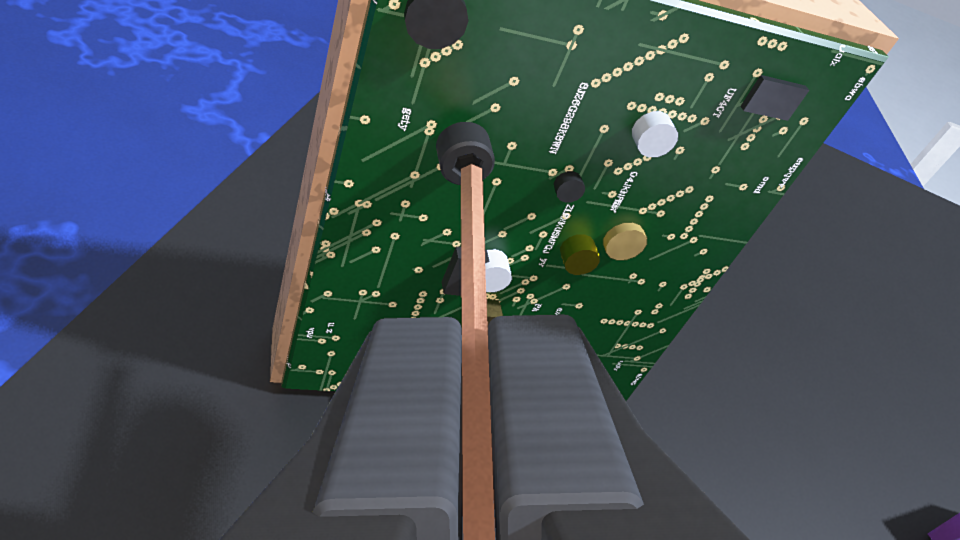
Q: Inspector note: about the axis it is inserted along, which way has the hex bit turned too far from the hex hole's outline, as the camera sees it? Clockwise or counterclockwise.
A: counterclockwise
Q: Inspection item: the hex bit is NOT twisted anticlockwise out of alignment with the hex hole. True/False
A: False
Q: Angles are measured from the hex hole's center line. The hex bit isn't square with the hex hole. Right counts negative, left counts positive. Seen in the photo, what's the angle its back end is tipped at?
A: 8°
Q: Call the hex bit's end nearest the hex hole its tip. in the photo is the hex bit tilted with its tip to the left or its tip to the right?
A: right
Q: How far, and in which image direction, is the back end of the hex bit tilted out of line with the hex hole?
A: 8° to the left
